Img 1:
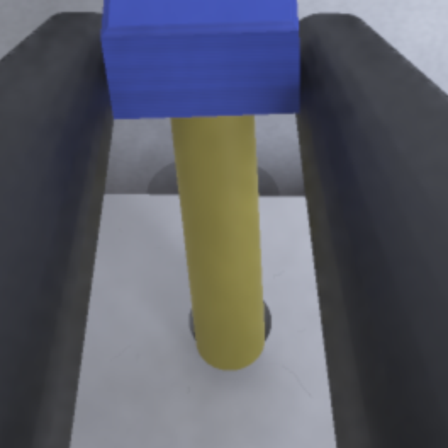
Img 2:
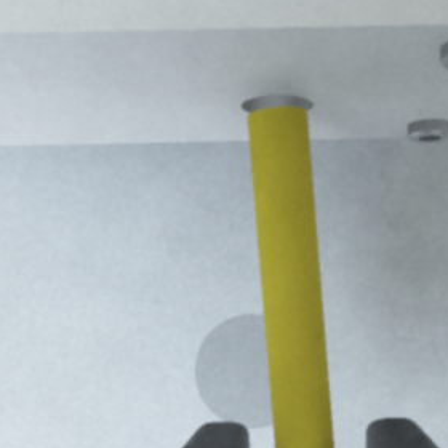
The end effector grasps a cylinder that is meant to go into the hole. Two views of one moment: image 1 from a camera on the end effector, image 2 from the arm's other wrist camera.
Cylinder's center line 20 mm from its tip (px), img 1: (219, 206)
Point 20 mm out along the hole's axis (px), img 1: (234, 191)
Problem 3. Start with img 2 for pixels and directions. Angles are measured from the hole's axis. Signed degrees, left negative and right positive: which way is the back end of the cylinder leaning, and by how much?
+3°
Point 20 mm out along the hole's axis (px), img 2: (281, 296)
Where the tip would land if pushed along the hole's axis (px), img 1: (230, 350)
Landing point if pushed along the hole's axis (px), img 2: (276, 97)
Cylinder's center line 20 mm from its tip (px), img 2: (293, 310)
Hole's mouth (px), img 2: (277, 105)
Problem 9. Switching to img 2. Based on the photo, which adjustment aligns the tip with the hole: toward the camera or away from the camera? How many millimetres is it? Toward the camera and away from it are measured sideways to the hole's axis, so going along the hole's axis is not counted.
3.1 mm away
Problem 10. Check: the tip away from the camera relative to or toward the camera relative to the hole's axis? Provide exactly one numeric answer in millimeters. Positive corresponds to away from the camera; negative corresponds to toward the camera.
-3.1
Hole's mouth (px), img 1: (230, 320)
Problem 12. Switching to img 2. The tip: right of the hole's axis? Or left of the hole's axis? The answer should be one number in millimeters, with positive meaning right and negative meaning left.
0.0
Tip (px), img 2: (277, 115)
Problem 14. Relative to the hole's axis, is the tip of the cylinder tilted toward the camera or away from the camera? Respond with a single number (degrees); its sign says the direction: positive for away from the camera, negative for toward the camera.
-1
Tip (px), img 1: (230, 339)
